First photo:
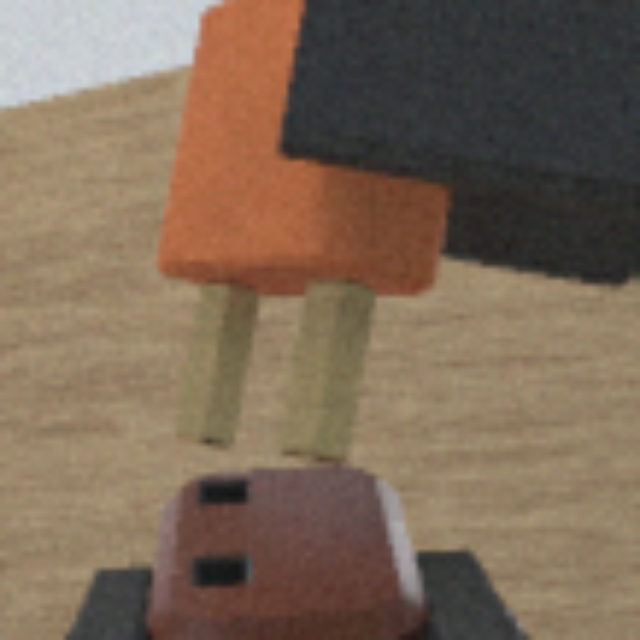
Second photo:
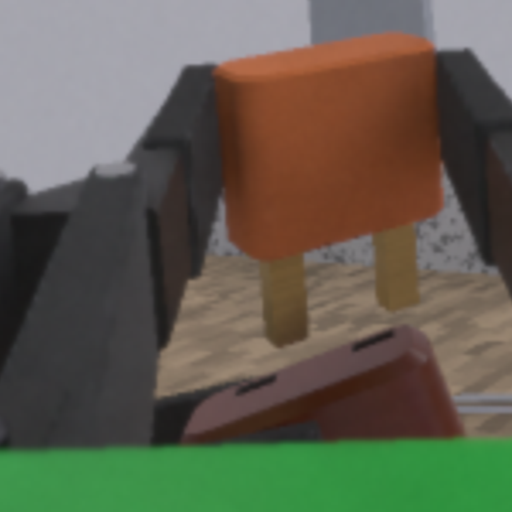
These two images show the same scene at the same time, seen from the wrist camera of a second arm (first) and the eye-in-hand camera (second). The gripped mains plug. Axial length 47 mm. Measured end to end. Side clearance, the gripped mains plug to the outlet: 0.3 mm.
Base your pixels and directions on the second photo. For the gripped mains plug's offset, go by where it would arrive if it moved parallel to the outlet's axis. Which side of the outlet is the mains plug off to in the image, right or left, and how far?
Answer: Right, 7 mm
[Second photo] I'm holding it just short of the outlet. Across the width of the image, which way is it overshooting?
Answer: To the right.
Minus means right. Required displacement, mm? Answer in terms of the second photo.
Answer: 7 mm
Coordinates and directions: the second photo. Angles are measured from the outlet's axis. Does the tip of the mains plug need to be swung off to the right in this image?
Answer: Yes.
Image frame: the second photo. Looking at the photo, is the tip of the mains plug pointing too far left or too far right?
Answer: It's pointing too far left.
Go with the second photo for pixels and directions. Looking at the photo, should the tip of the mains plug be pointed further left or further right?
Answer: It should be pointed further right.
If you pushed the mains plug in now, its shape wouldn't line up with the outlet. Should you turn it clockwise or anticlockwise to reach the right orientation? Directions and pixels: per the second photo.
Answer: Turn it clockwise.
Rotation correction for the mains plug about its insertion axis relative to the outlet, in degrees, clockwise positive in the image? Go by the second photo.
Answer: +29
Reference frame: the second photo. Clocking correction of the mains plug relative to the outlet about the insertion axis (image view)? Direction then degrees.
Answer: CW 29 deg
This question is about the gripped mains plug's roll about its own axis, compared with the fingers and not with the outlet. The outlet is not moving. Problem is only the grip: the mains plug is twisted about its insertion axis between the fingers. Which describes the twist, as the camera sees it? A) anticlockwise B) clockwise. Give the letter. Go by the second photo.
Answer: A
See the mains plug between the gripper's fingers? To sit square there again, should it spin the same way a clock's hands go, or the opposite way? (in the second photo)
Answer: It should spin the same way as a clock's hands, by 29°.
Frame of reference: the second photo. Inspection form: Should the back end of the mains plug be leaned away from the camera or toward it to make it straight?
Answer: The back end should be leaned 17° away from the camera.
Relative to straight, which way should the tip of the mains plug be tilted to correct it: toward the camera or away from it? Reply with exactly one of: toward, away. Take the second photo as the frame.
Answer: toward
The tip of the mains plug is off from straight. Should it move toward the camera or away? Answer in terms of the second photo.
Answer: toward
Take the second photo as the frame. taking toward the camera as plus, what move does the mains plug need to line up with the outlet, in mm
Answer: -4 mm
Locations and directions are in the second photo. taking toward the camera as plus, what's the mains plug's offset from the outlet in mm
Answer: +4 mm
